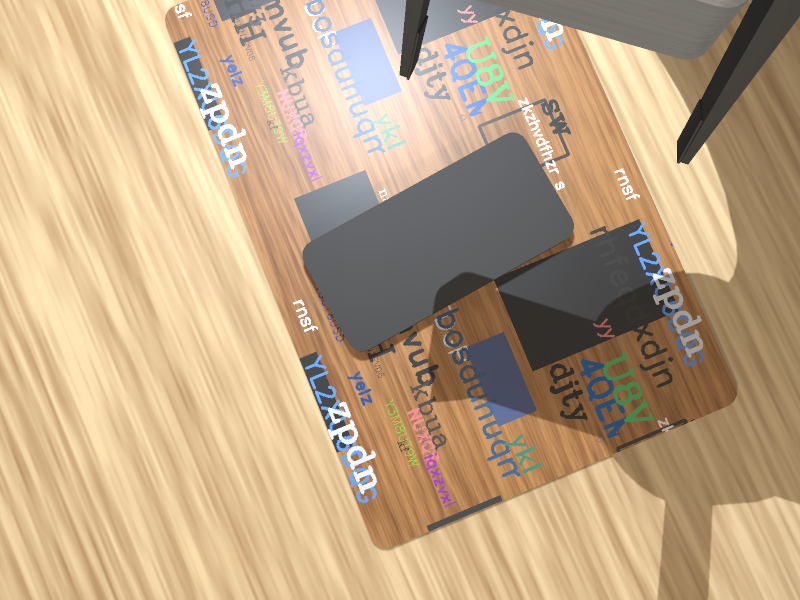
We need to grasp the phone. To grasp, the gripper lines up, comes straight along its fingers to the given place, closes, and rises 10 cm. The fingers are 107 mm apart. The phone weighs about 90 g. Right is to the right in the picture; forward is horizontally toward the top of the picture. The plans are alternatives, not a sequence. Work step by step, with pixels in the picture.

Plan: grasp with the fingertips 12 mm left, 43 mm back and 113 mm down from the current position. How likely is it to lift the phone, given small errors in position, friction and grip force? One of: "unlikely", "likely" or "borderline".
Open fingertips: [388, 229] and [582, 291]
Their height above the table: 81 mm
Way in: clear.
Between the pads: nothing. They close 87 mm short of it.
Answer: unlikely

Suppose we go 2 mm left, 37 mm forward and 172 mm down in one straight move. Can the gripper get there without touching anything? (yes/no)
Path of the gripper's tip: [544, 111] to [490, 143]
Height above the table: 194 mm to 21 mm
Nothing is in the way.
Answer: yes

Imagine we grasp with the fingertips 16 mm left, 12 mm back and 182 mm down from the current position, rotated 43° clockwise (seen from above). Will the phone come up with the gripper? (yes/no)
Open fingertips: [423, 151] and [509, 301]
Their height above the table: 11 mm
Way in: clear.
The fingers overlap it by 4 mm from their tips.
Width at the pads: 75 mm
Once gripped, the pads press on it head-on.
Weight: about 90 g
Center of mass: [437, 241]
The pads can hold that.
Answer: yes

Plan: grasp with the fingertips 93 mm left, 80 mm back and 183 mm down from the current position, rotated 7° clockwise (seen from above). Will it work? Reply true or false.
Open fingertips: [261, 299] and [420, 374]
Their height above the table: 10 mm
Way in: clear.
The fingers overlap it by 6 mm from their tips.
They meet a corner or a slope.
That's too steep for friction to hold.
Answer: false

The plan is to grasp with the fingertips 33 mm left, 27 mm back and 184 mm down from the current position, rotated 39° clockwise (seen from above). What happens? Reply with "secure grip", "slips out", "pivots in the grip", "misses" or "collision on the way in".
Open fingertips: [390, 178] and [485, 322]
Their height above the table: 10 mm
Way in: clear.
The fingers overlap it by 6 mm from their tips.
Width at the pads: 75 mm
Once gripped, the pads press on it about 5° from head-on.
Weight: about 90 g
Center of mass: [437, 241]
The pads can hold that.
Answer: secure grip
